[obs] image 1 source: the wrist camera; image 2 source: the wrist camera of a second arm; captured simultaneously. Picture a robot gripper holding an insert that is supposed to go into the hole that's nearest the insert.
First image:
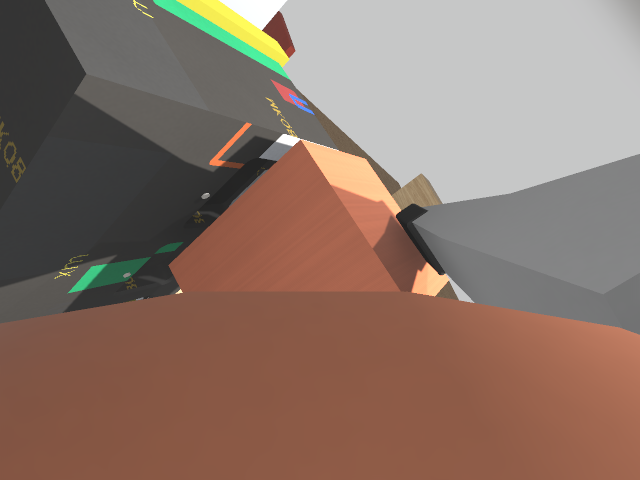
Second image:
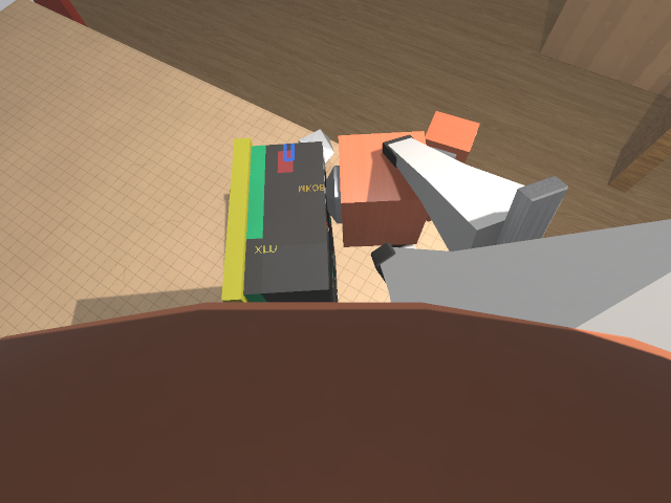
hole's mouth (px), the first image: (241, 195)
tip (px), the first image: (259, 187)
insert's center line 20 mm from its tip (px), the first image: (295, 245)
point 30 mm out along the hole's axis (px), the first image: (297, 285)
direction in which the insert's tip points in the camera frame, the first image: [-0.52, -0.83, 0.19]
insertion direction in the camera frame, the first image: [-0.53, -0.83, 0.17]
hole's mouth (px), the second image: (327, 206)
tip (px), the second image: (327, 196)
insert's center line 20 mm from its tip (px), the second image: (363, 194)
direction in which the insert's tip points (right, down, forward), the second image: [-1.00, 0.04, 0.03]
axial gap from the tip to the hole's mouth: 0.03 cm
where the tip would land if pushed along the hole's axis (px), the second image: (326, 196)
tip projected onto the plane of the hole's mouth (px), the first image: (259, 186)

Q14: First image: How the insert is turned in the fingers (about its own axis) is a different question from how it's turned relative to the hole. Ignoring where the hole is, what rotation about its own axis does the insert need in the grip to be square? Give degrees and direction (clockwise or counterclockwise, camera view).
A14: 18° clockwise

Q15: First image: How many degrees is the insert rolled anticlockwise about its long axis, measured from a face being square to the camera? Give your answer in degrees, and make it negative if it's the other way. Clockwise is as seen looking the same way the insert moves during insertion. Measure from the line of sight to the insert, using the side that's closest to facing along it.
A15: +29
